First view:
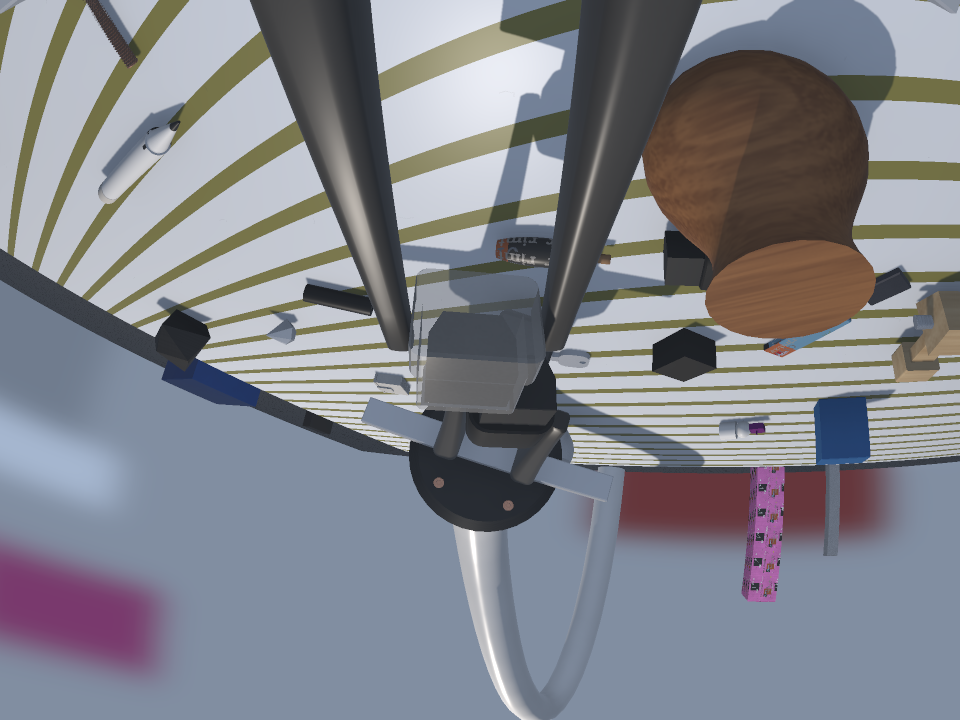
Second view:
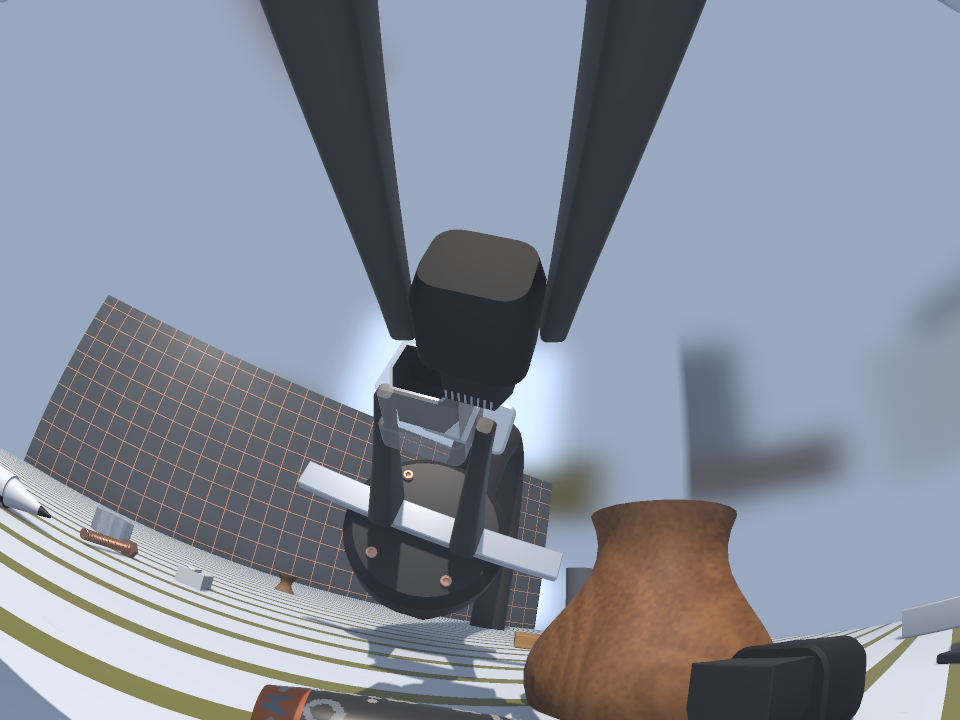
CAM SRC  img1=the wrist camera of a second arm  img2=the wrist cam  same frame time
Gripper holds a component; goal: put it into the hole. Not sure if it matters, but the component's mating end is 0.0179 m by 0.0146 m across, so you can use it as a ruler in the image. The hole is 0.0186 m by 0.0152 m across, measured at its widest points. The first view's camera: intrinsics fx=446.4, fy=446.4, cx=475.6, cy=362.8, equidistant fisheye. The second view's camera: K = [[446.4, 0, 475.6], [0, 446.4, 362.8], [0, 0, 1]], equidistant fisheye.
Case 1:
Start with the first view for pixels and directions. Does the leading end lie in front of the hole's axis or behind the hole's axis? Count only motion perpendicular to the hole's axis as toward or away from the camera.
Behind

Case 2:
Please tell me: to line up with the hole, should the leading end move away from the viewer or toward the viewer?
Toward

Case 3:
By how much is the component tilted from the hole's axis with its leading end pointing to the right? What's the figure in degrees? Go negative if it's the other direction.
-0.2

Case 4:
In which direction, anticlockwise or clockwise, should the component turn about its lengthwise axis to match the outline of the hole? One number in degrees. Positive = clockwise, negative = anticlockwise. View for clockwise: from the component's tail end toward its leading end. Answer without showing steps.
0.7

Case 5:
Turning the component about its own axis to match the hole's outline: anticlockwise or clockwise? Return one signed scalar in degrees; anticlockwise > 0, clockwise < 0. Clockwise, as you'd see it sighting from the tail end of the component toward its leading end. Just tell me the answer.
-0.7

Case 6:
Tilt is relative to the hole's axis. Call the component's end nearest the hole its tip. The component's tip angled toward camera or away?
toward

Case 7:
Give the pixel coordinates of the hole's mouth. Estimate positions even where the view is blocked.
[465, 376]

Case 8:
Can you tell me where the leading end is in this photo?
[520, 380]

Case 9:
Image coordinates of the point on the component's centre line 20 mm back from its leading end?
[509, 406]

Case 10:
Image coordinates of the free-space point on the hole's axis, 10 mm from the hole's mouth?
[461, 396]

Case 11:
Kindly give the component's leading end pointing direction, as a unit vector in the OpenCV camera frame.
[0.07, -0.40, -0.91]

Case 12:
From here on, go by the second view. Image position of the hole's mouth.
[427, 371]

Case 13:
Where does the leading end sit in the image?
[477, 379]

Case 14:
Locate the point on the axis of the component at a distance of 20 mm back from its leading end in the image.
[478, 325]

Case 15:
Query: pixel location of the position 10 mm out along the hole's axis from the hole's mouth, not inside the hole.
[424, 342]

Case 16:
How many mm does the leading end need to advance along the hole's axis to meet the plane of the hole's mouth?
3 mm

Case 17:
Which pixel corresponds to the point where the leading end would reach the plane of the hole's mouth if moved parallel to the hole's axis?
[477, 389]

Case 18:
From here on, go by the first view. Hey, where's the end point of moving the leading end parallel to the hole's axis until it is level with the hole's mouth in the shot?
[523, 373]

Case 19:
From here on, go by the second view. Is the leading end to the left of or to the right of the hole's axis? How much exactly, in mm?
Right, 12 mm

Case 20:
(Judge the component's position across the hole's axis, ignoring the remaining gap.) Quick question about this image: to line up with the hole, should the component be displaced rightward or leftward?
It should be displaced leftward.
